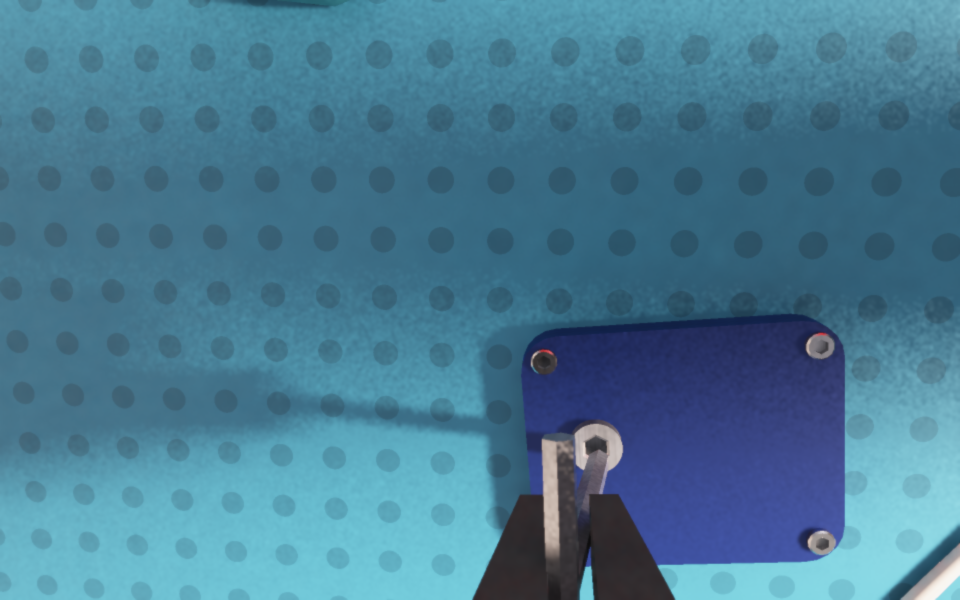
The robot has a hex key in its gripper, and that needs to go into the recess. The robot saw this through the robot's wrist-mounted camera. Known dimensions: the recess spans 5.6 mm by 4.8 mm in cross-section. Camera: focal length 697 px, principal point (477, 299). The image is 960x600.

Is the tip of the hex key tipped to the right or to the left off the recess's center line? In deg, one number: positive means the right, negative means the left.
+7

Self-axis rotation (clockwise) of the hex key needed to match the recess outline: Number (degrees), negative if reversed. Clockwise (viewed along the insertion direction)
-2

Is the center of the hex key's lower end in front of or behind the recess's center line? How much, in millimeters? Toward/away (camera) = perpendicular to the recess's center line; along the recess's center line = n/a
behind, 0.5 mm

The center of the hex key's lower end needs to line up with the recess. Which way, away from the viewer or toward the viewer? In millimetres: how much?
toward, 0.5 mm

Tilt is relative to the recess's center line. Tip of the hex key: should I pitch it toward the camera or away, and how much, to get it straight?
Toward, 8°

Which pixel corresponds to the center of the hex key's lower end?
(599, 459)

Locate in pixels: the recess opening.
(596, 448)

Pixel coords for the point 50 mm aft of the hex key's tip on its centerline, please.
(571, 557)

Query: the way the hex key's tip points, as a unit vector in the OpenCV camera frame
[0.25, -0.07, 0.97]

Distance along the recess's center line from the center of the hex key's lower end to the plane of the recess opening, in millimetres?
4.9 mm

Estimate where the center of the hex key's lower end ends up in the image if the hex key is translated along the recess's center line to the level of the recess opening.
(597, 450)
